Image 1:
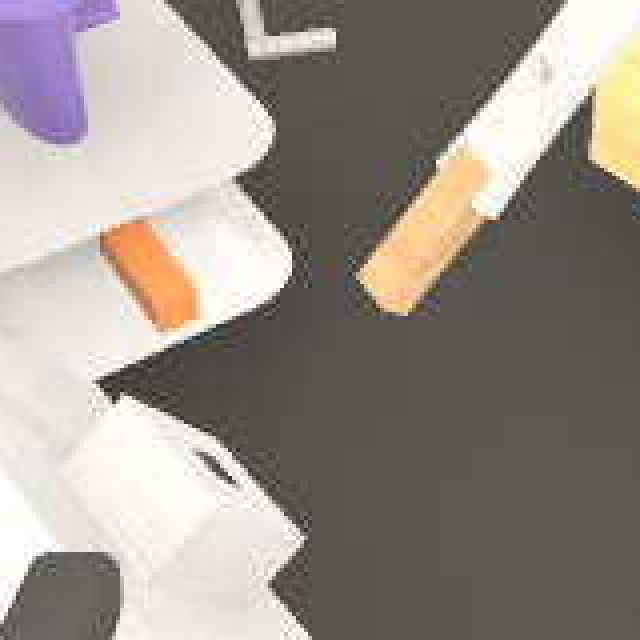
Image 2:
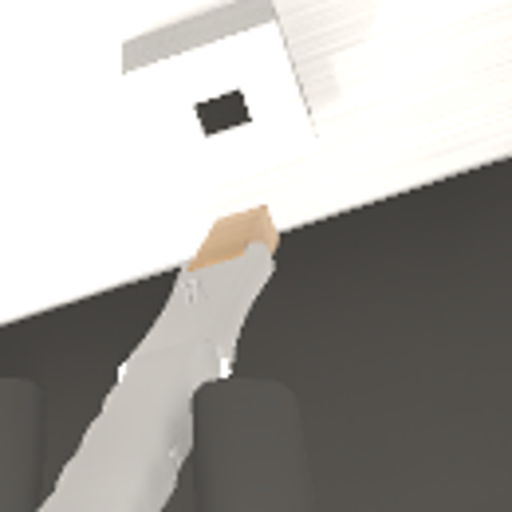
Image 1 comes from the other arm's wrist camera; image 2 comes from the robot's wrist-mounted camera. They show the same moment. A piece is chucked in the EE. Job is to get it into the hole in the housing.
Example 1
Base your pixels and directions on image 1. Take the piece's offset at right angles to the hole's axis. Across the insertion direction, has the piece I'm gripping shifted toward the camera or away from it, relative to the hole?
It has shifted away from the camera.
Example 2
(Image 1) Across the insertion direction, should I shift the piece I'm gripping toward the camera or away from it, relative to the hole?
I should shift it toward the camera.
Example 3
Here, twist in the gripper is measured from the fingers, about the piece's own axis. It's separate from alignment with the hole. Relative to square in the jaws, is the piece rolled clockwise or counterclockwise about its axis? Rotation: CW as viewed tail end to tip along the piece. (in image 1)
Counterclockwise
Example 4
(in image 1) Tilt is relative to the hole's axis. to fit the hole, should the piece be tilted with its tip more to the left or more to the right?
left
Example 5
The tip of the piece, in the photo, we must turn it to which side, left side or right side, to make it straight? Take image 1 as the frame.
left
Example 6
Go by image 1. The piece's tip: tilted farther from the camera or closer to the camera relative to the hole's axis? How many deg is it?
Farther, 16°
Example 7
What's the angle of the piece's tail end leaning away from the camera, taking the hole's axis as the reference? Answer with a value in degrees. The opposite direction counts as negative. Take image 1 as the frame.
-16
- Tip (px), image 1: [380, 296]
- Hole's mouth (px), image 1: [216, 467]
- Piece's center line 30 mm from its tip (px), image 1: [601, 18]
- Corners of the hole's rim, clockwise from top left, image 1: [190, 446], [213, 456], [242, 489], [219, 479]
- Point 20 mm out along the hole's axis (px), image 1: [359, 298]
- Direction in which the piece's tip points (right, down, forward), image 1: [-0.60, 0.69, 0.40]
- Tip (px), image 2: [248, 228]
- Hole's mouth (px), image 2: [222, 113]
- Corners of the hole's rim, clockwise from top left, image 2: [192, 104], [240, 88], [252, 121], [205, 137]
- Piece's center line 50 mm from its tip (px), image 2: [130, 455]
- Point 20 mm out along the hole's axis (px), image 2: [235, 199]
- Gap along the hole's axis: 21.3 mm
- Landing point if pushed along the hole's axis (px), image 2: [232, 134]
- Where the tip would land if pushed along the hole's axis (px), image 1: [230, 473]
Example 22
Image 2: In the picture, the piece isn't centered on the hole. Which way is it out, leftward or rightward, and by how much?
Rightward, 0.7 mm
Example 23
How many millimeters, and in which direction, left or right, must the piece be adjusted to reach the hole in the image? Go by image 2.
0.7 mm, left
